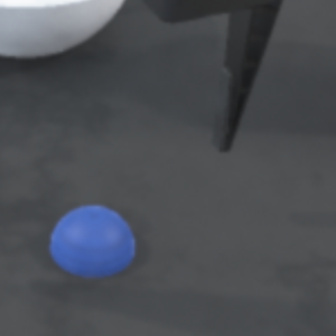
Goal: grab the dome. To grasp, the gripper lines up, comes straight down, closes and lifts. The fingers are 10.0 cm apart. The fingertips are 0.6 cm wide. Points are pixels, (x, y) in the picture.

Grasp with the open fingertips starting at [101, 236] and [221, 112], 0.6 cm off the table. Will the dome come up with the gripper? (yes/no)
no
